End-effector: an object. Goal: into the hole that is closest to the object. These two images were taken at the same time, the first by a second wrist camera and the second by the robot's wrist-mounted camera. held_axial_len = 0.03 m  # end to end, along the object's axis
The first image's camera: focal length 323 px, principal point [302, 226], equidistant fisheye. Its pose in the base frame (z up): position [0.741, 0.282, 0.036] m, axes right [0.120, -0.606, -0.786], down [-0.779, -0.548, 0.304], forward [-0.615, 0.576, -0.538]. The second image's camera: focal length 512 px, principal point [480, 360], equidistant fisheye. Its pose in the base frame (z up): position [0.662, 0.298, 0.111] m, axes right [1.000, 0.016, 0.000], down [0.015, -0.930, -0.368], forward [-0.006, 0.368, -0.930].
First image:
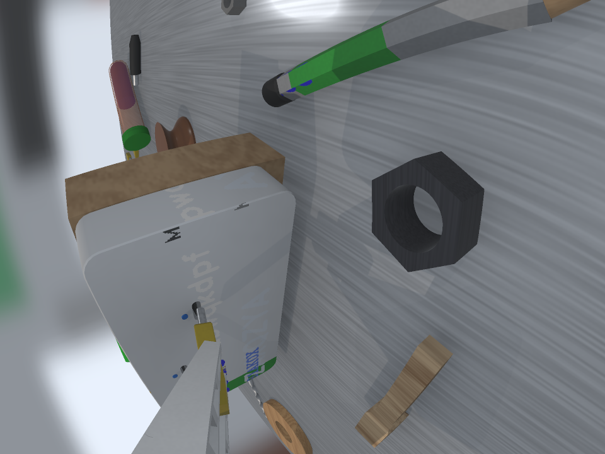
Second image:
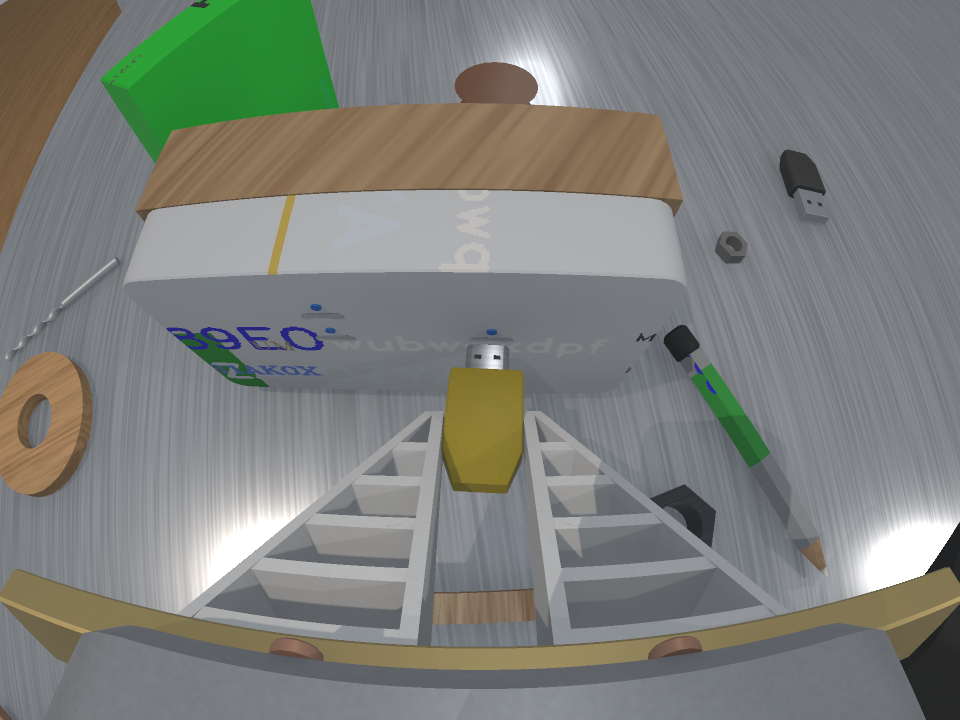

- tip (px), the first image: [201, 314]
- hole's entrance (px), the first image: [197, 310]
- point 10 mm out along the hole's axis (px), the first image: [212, 335]
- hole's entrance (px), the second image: [491, 340]
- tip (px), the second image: [488, 347]
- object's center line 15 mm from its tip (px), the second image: [484, 412]
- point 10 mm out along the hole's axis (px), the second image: [491, 388]
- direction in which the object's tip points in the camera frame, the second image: [0.05, -0.77, 0.63]
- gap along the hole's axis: 1 mm
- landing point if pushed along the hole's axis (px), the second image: [488, 341]
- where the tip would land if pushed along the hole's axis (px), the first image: [199, 311]
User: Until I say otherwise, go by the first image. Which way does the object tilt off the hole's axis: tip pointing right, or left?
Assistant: right
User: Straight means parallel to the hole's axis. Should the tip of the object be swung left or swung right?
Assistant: It should be swung left.
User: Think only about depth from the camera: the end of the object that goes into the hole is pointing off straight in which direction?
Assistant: Away from the camera
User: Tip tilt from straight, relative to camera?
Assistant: 2° away from the camera.
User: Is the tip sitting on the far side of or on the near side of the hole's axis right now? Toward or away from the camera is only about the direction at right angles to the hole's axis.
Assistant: far side
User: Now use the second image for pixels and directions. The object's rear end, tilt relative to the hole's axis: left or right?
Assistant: left
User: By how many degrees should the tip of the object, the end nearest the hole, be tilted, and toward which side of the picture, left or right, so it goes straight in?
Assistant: 2° to the left
